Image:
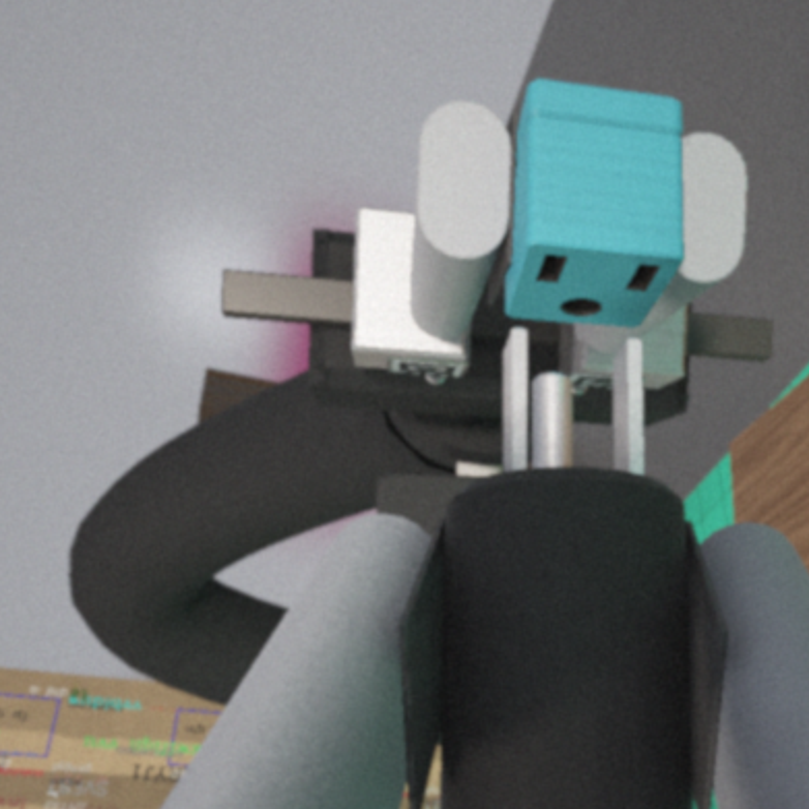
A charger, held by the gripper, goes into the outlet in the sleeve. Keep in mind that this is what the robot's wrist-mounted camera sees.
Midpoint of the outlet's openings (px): (589, 290)
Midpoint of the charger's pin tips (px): (562, 360)
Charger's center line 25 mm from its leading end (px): (563, 572)
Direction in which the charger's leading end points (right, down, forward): [-0.01, -0.99, 0.17]
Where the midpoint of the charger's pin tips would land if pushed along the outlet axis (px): (562, 213)
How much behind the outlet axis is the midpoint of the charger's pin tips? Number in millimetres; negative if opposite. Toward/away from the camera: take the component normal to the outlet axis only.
-21
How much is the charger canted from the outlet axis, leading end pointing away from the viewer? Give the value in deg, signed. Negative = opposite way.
1
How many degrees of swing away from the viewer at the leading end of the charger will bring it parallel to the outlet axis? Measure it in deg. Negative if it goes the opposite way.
-1
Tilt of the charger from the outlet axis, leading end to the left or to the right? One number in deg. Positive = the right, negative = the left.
-1
